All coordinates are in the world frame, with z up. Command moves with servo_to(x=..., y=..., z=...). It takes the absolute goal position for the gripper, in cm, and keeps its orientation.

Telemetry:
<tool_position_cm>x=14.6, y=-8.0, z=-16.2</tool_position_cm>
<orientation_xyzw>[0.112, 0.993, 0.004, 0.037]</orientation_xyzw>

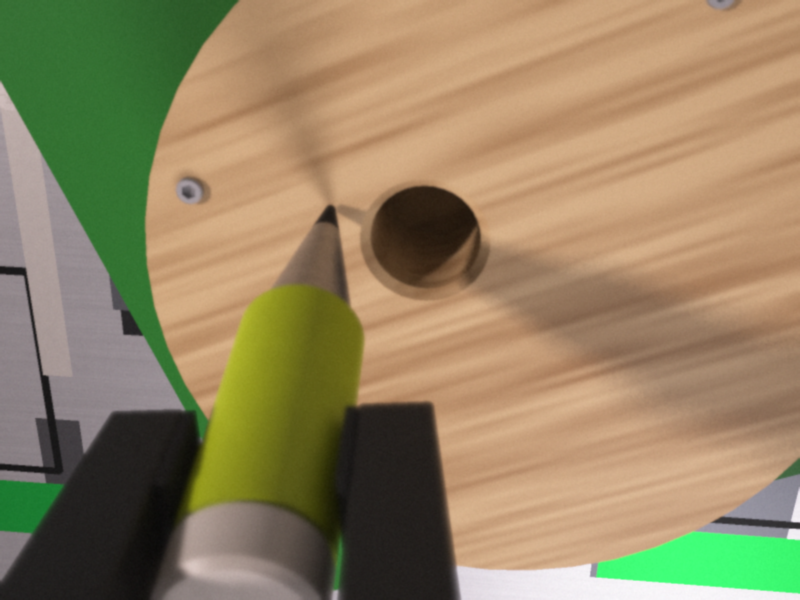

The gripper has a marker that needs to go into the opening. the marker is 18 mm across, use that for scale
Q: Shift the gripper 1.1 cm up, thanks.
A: servo_to(x=14.6, y=-8.0, z=-15.1)
